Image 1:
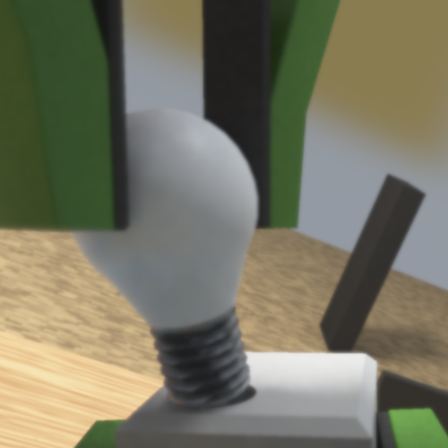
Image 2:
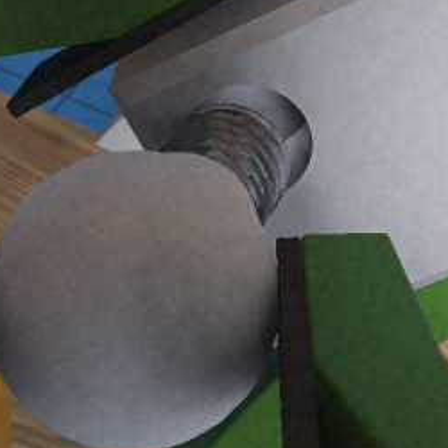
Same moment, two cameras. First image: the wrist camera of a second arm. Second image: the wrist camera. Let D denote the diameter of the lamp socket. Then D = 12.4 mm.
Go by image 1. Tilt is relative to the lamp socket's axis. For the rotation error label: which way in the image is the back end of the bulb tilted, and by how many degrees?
Left, 10°
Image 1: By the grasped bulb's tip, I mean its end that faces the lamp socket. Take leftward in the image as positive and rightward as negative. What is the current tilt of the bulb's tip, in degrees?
-10°
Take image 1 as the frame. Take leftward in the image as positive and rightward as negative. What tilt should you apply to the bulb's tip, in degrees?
10°
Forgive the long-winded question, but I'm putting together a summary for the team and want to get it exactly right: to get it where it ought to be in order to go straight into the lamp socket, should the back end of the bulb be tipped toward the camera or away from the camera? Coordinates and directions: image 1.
Away
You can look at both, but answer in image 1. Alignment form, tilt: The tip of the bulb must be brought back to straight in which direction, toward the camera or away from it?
The tip must be brought back 10° toward the camera.
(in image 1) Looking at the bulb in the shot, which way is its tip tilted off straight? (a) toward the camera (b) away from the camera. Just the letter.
b
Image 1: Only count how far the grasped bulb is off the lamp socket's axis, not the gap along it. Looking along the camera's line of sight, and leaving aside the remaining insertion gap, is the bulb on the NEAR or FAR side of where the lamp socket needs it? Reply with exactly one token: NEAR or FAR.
NEAR
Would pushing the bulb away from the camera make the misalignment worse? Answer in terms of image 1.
No
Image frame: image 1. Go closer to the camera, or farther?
Farther.
